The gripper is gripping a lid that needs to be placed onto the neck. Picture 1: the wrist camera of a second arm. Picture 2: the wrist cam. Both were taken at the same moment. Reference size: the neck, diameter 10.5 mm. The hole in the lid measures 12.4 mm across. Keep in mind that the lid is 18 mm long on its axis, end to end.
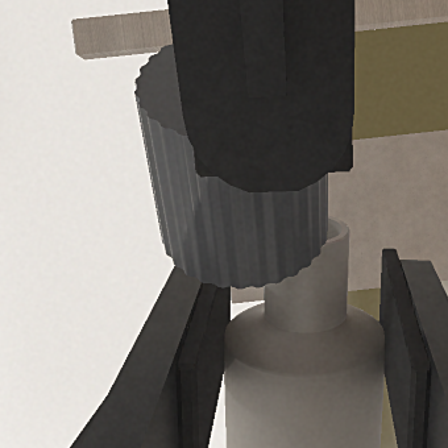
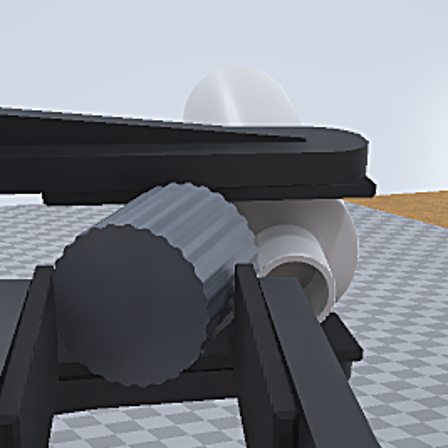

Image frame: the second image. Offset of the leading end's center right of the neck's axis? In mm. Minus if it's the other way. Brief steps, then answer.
Leading end at x=186, y=257, neck at x=293, y=294
Gap along the axis ≈ 5.2 mm
Pushed straight on, it lands at x=184, y=243
Its miss has a component of 95.5 px left
Scale that way ≈ 8.3 px/mm
Offset = 95.5 / 8.3 = 11.5 mm
=> -11.5
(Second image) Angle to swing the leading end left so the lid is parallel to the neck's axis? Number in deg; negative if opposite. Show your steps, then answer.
Leading end at x=186, y=257
10 mm back along its center line: x=156, y=282
If it were straight, that would be at x=189, y=287
The difference has a component of 31.6 px left
At about 9.26 px/mm, that's 31.6 / 9.26 = 3.4 mm
Its back end leans asin(3.4 / 10) = 20° that way, so its leading end points right
=> 20
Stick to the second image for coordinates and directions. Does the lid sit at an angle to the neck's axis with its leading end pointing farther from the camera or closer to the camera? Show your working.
Leading end at x=186, y=257
10 mm back along its center line: x=156, y=282
If it were straight, that would be at x=189, y=287
The difference has a component of 10.0 px closer to the camera
At about 8.69 px/mm, that's 10.0 / 8.69 = 1.2 mm
Its back end leans asin(1.2 / 10) = 7° that way, so its leading end points farther from the camera
=> farther
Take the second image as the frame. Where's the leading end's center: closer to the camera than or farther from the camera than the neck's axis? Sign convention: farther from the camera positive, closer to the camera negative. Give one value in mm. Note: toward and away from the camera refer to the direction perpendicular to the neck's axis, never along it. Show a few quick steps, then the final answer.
The second image: leading end at x=186, y=257, neck at x=293, y=294
The first image: leading end at x=245, y=228, neck at x=306, y=227
Let g be the gap along the axis, d the offset away from the second image's camera, and s the offset to the right in the second image
s ≈ -11.5 mm
In the second image it looks -7.9 mm out along the axis: 0.37 g + 0.92 d + 0.09 s = -7.9
In the first image it looks -0.2 mm out along the axis: 0.93 g + 0.09 d + 0.37 s = -0.2
Solving: g = 5.3 mm, d = -9.6 mm
=> -9.6
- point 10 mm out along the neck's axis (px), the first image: x=307, y=148
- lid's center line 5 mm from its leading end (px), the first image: x=242, y=192
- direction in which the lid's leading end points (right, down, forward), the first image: [-0.03, 0.66, 0.75]
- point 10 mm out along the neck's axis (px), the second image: x=303, y=325
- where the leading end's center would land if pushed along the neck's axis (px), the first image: x=246, y=273
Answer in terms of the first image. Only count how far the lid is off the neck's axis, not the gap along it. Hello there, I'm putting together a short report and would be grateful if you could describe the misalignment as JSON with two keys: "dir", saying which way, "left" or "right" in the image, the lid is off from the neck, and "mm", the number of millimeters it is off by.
{"dir": "left", "mm": 6.9}
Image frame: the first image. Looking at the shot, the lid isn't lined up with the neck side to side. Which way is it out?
Left
